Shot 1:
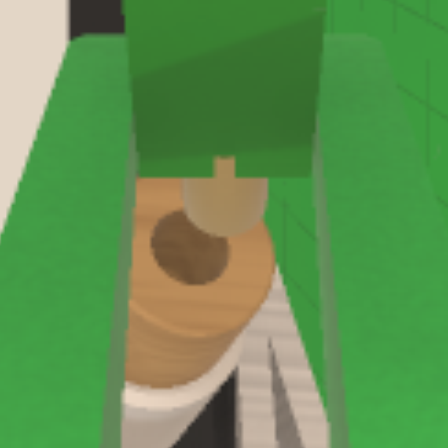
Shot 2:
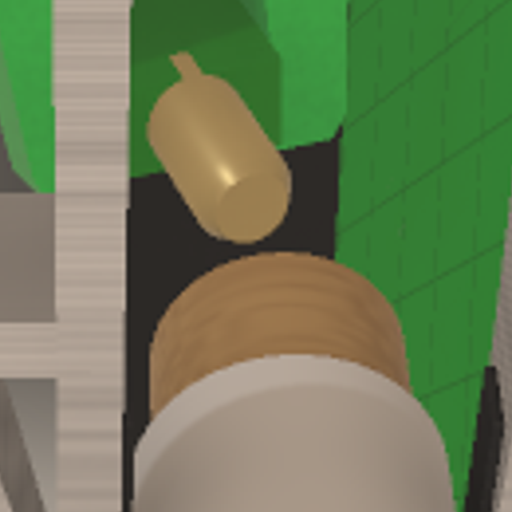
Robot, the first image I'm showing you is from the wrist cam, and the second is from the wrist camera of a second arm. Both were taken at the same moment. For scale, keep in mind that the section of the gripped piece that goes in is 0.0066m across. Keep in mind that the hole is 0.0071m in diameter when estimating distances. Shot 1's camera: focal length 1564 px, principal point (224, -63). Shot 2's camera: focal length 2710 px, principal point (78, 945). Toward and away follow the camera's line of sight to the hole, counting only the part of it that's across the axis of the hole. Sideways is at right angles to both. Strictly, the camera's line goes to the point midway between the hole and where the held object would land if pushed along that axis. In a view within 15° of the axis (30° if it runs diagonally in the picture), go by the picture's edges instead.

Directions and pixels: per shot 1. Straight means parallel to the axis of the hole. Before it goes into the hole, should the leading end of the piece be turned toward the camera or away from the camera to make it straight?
toward
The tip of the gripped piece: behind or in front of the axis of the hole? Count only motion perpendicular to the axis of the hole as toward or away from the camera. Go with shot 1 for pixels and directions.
In front
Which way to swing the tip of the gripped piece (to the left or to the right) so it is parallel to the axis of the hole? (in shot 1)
Left
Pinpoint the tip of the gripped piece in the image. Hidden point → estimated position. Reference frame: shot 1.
(224, 207)
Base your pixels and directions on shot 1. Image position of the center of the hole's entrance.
(190, 247)
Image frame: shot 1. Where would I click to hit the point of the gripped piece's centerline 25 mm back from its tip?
(224, 33)
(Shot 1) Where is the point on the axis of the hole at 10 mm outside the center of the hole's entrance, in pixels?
(225, 192)
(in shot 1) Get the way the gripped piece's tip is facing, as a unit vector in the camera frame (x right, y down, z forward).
[0.00, 0.59, 0.80]
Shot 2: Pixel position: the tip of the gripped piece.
(252, 208)
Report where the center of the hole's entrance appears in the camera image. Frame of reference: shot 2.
(276, 359)
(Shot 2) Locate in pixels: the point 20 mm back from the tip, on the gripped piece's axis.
(151, 55)
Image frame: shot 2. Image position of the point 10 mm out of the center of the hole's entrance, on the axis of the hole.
(268, 269)
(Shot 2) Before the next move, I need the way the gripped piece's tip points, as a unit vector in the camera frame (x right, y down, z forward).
[0.30, 0.70, -0.65]
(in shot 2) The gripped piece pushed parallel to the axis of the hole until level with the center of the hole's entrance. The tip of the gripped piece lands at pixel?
(261, 321)
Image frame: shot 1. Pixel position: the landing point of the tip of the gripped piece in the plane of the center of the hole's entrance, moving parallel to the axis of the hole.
(179, 276)
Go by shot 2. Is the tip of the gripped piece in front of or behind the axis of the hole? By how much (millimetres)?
In front, 3 mm
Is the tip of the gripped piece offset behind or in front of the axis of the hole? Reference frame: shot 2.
In front
